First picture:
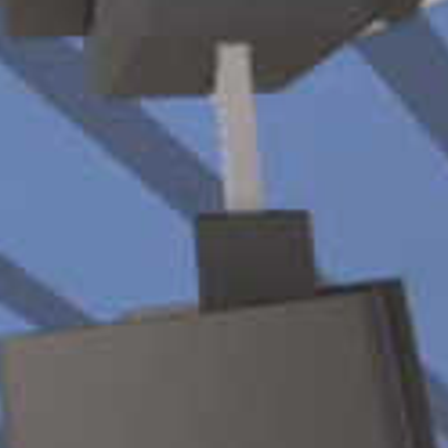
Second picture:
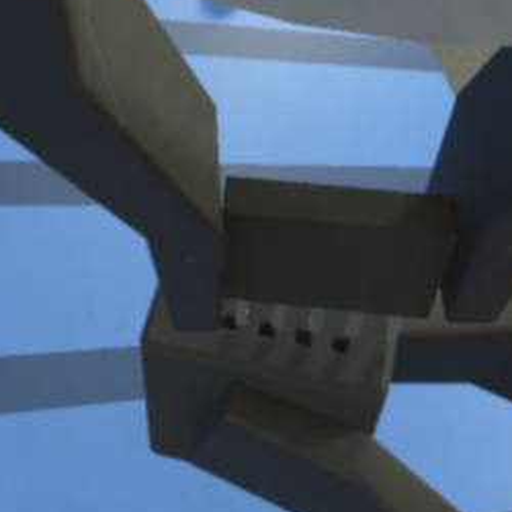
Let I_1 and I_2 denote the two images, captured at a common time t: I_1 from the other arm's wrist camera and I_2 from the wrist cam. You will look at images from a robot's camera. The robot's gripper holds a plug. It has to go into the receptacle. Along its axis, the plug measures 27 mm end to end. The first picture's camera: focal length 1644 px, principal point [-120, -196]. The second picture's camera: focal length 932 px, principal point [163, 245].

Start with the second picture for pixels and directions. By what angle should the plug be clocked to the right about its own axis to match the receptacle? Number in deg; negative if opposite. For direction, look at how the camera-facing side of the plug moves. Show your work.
Across its leading end, its midline runs from [235, 319] to [396, 336]
Matched to the receptacle, that would run from [237, 311] to [395, 344]
So it's rolled about 7° to the right
Final answer: -7
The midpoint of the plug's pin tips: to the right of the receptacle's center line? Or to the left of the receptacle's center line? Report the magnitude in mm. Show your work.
Leading end at [315, 327], receptacle at [266, 329]
Gap along the axis ≈ 0.9 mm
Pushed straight in, it lands at [314, 331]
Its miss has a component of 48.1 px to the right
Scale that way ≈ 7.34 px/mm
Offset = 48.1 / 7.34 = 6.6 mm
Final answer: Right, 6.6 mm
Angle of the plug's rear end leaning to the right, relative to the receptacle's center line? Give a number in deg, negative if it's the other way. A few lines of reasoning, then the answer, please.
Leading end at [315, 327]
20 mm back along its center line: [332, 238]
If it were straight, that would be at [332, 238]
The difference has a component of 0.0 px to the right
At about 8.49 px/mm, that's 0.0 / 8.49 = 0.0 mm
Its rear end leans asin(0.0 / 20) = 0° that way
Final answer: 0
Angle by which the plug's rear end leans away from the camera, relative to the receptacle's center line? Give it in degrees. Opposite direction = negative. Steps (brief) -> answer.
If it were straight, the plug would be seen about 33° from end-on
It's seen about 33° from end-on
Its rear end leans 33 - 33 = 0°
Final answer: 0
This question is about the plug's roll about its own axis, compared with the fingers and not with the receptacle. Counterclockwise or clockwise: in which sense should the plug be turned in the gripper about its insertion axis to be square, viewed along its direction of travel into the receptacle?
Counterclockwise
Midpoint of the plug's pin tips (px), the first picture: [229, 70]
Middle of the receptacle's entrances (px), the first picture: [233, 68]
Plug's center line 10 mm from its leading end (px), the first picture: [245, 237]
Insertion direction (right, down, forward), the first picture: [-0.04, -0.96, 0.29]
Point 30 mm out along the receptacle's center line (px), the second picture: [282, 186]
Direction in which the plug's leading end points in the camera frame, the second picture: [0.03, 0.60, 0.80]
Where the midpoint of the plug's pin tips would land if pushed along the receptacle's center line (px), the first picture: [228, 54]
